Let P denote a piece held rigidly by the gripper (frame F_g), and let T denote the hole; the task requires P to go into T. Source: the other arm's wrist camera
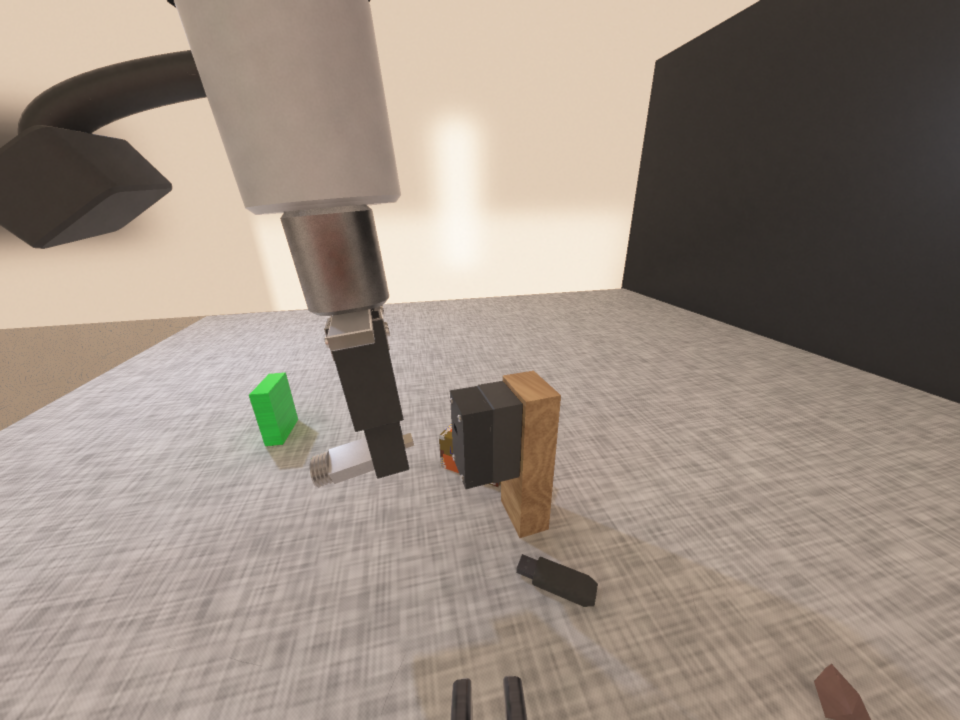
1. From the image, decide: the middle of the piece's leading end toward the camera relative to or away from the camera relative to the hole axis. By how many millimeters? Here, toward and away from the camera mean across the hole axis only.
Can't tell exactly from this view: probably between 9.0 mm toward and 7.0 mm away. A closer look or another angle would help.

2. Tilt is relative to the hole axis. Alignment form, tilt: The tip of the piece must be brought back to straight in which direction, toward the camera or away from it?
The tip must be brought back 6° away from the camera.

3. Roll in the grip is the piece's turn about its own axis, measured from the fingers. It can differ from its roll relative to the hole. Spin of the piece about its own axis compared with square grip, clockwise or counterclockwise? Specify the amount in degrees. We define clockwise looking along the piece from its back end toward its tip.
Unclear from this view: somewhere between 18 degrees clockwise and 19 degrees counterclockwise. A closer look or another angle would help.

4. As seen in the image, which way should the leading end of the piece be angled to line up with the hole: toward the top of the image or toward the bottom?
bottom

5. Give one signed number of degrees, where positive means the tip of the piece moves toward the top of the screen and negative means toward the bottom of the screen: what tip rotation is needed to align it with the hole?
-8

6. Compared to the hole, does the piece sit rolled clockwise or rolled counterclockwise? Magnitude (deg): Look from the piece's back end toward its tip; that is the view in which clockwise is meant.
Unclear from this view: somewhere between 36 degrees clockwise and 1 degree counterclockwise. A closer look or another angle would help.

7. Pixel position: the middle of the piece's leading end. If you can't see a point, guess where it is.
(412, 438)

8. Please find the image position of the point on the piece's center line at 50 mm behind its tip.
(335, 465)

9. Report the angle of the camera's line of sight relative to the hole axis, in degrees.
80 degrees

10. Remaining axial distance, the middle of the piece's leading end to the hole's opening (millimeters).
28.9 mm

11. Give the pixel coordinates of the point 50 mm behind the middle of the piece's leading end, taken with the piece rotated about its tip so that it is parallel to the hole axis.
(332, 455)

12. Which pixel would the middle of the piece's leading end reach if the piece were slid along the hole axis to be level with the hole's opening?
(454, 430)
